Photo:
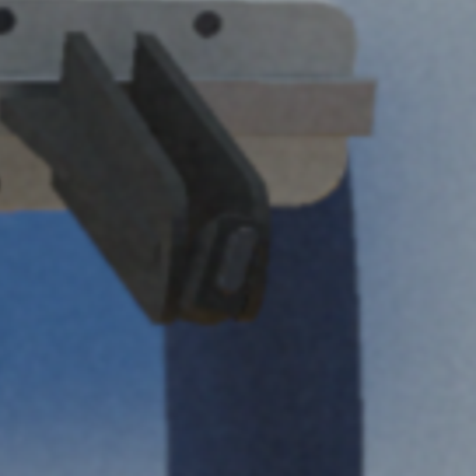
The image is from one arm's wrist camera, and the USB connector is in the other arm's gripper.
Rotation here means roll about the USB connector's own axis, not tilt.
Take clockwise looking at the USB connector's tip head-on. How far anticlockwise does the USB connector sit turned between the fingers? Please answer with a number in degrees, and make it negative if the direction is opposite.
-15
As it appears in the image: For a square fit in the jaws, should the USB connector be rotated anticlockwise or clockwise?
Anticlockwise
